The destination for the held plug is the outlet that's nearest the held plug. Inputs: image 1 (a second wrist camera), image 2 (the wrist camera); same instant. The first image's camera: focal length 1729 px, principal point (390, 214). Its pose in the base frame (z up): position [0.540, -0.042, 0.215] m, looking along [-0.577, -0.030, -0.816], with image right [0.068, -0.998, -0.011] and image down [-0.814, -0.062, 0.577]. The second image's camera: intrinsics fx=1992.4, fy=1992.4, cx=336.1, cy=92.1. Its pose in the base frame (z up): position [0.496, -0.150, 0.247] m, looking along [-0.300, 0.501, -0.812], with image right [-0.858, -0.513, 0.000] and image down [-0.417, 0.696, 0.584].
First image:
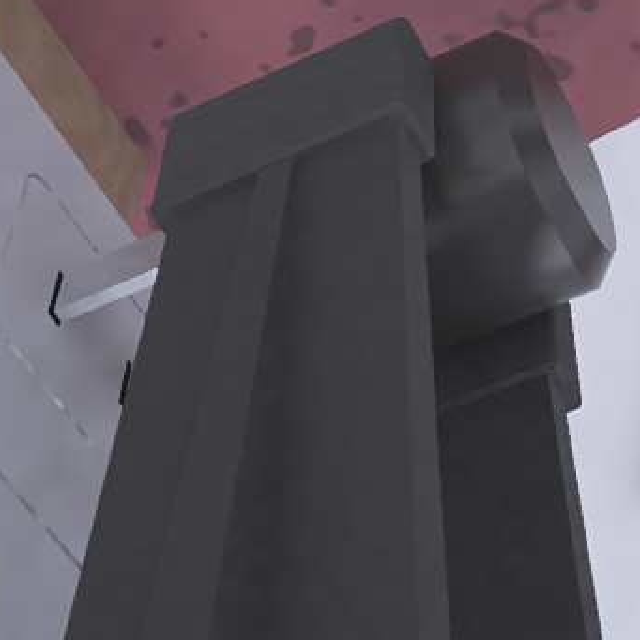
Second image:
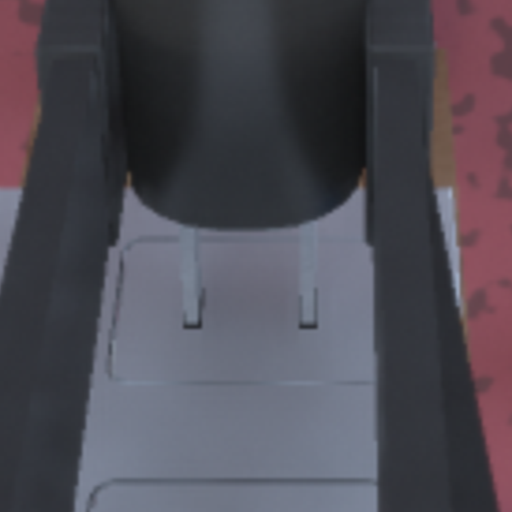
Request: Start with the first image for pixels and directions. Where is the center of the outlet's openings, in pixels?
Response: (94, 343)

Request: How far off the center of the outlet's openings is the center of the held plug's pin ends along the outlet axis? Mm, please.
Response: 0 mm

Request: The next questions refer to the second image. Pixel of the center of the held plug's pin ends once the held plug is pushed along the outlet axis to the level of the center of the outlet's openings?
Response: (251, 307)

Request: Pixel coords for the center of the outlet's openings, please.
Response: (251, 307)

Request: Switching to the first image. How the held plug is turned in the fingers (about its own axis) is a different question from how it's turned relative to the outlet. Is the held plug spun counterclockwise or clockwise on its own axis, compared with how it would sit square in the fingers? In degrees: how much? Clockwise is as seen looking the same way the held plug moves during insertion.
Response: 0°

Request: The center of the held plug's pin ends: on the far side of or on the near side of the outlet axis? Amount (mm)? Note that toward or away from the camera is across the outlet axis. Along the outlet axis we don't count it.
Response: 0 mm

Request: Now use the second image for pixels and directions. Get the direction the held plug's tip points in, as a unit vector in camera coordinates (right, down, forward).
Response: [0.00, 0.81, 0.58]

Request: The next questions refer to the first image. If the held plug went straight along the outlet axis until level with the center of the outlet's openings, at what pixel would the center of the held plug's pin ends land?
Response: (94, 343)

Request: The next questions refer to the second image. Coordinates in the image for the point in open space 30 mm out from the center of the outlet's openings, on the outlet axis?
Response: (243, 86)

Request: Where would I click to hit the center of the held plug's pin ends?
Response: (251, 306)

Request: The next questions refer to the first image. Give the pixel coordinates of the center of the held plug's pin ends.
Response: (95, 342)

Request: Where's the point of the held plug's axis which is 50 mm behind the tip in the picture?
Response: (557, 154)

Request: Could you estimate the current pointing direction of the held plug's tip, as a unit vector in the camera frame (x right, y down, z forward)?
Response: [-0.89, 0.36, 0.27]

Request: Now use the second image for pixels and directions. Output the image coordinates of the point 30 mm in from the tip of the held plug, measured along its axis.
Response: (243, 85)

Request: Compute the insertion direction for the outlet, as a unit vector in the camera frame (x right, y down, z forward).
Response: [0.00, 0.81, 0.58]
